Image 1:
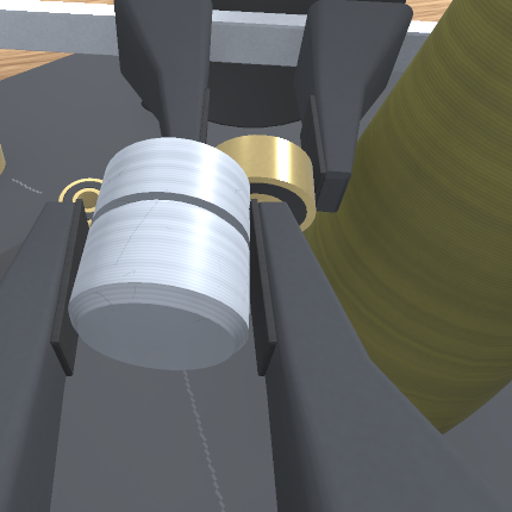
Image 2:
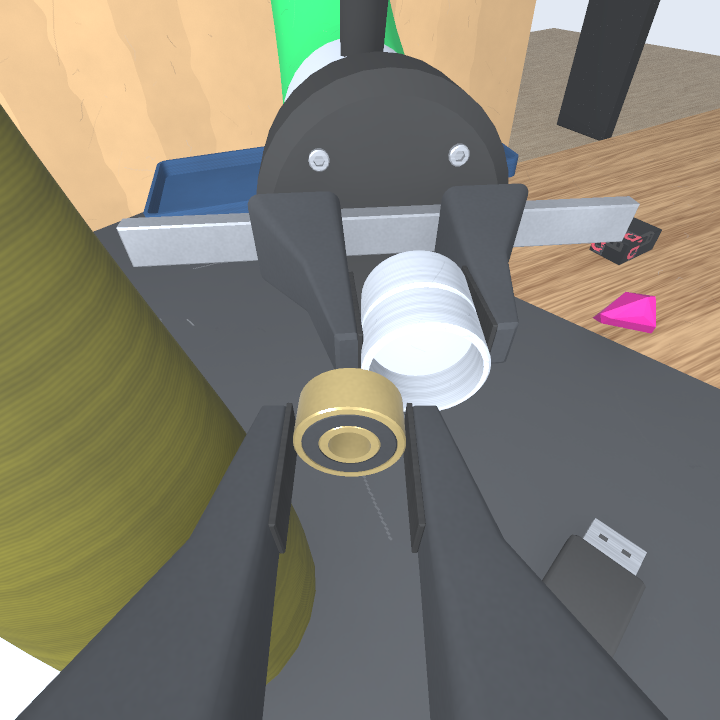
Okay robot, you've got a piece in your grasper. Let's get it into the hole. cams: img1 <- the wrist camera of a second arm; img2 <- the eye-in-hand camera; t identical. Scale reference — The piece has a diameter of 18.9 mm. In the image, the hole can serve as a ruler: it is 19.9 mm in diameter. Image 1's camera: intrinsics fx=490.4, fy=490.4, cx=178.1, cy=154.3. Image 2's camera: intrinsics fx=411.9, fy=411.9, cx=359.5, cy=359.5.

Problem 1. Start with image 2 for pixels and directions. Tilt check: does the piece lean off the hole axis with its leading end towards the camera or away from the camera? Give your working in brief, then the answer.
Leading end at (350, 405)
10 mm back along its center line: (349, 451)
If it were straight, that would be at (349, 452)
The difference has a component of 1.5 px towards the camera
At about 3.43 px/mm, that's 1.5 / 3.43 = 0.4 mm
Its back end leans asin(0.4 / 10) = 2° that way, so its leading end points away from the camera
So: away
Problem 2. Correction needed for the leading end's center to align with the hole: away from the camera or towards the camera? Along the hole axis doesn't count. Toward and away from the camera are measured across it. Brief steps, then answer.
Image 2: leading end at (350, 405), hole at (425, 373)
Image 1: leading end at (256, 212), hole at (176, 187)
Let g be the gap along the axis, d the offset away from image 2's camera, and s the offset to the right in image 2
s ≈ -13.6 mm
In image 2 it looks 3.8 mm out along the axis: 0.73 g + 0.68 d + 0.09 s = 3.8
In image 1 it looks -2.3 mm out along the axis: 0.78 g - 0.63 d = -2.3
Solving: g = 1.6 mm, d = 5.7 mm
So: towards
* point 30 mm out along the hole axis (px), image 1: (193, 69)
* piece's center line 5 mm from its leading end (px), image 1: (257, 188)
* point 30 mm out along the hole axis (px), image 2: (452, 551)
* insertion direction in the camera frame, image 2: [0.00, -0.70, 0.71]
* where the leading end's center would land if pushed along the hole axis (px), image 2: (351, 398)
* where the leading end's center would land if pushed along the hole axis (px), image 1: (256, 220)
